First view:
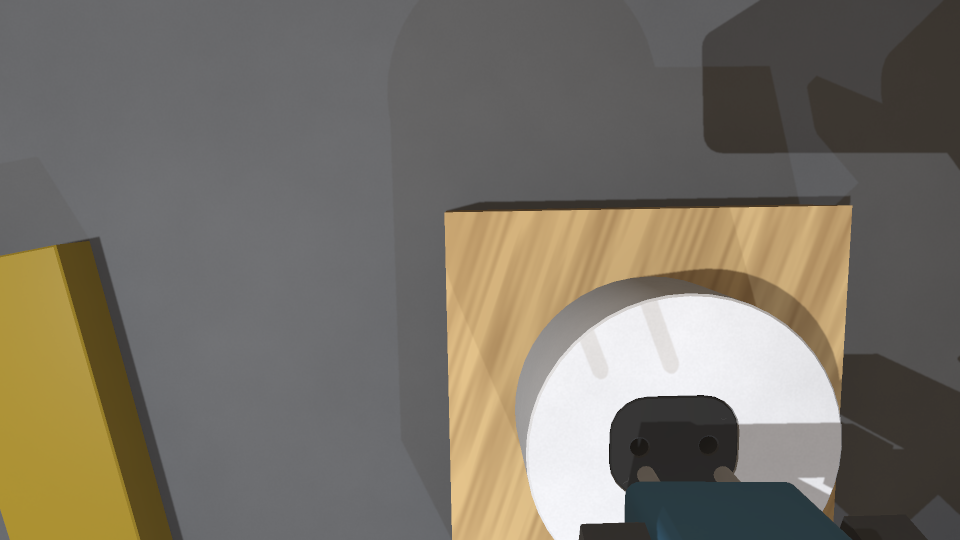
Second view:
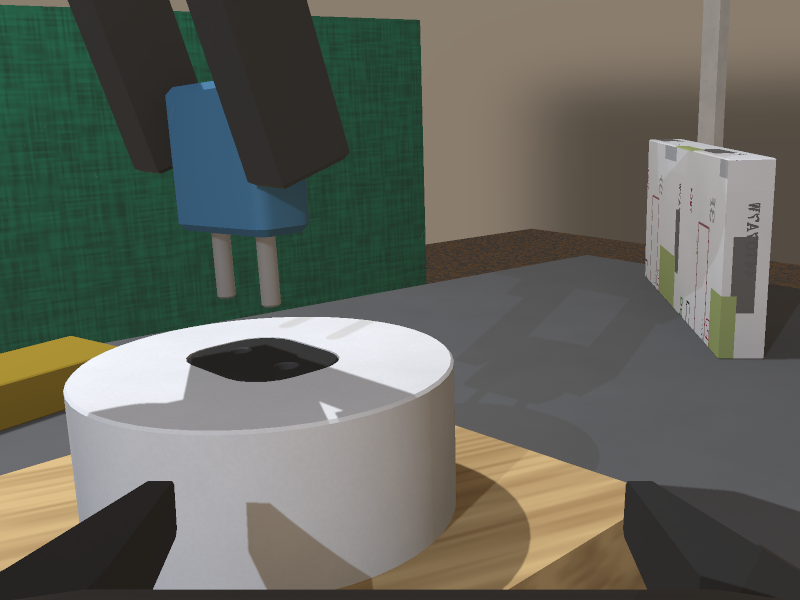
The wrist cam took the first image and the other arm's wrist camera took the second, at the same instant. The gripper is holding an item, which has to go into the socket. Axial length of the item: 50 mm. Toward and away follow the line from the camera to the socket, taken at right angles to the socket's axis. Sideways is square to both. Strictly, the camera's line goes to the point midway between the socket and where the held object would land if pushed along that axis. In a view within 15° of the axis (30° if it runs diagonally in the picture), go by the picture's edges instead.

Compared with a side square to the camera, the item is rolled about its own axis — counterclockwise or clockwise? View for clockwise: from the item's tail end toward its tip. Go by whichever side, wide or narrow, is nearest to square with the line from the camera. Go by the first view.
Clockwise

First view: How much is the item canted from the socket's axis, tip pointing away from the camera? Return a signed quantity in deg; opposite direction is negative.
2

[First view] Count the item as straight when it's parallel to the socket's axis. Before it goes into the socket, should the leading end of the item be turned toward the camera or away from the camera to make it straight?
toward

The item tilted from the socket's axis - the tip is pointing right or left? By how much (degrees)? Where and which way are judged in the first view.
Right, 2 deg

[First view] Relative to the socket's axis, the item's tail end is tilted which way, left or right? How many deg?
Left, 2 deg
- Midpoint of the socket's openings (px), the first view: [674, 446]
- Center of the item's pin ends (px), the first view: [683, 473]
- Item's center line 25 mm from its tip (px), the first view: [723, 529]
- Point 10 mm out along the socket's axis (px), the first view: [688, 462]
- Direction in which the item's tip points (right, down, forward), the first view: [0.01, -0.12, 0.99]
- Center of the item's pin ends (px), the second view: [248, 301]
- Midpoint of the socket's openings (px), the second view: [262, 357]
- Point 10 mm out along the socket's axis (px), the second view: [259, 316]
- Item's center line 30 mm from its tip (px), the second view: [236, 171]
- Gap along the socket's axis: 13.4 mm
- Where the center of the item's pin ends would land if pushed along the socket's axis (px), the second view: [252, 356]
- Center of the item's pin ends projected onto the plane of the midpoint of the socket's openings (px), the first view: [665, 450]
